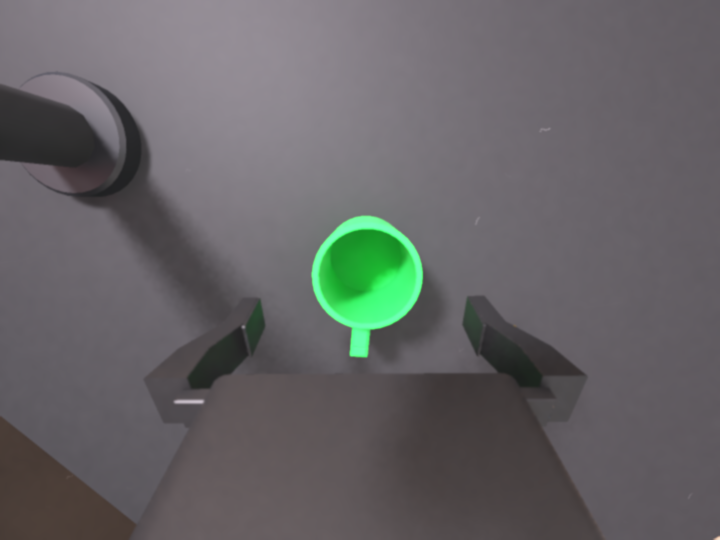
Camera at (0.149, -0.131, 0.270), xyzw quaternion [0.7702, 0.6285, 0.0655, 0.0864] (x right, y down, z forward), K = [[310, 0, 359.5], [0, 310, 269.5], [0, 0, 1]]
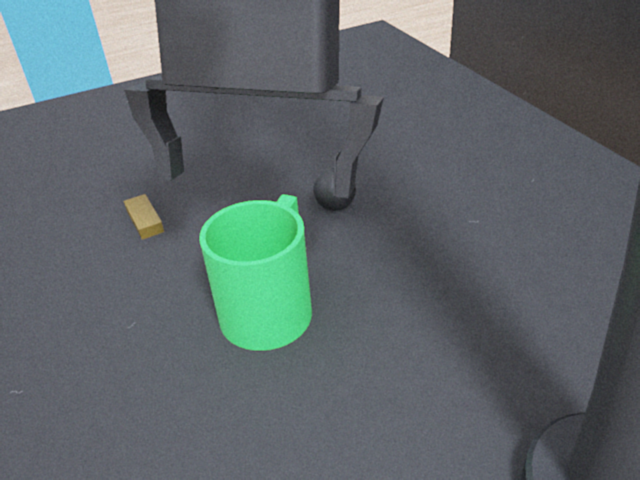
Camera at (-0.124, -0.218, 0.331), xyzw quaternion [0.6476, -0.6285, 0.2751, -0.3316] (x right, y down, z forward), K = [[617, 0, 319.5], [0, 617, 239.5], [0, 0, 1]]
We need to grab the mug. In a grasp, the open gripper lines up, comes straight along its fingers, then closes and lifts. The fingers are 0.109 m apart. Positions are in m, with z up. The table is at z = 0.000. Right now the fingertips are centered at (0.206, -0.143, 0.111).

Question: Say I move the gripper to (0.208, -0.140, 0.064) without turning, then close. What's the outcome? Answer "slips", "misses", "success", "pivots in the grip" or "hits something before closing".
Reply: success

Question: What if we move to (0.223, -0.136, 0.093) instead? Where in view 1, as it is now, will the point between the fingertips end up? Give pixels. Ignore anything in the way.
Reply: (378, 325)

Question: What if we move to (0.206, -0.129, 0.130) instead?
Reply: (390, 320)
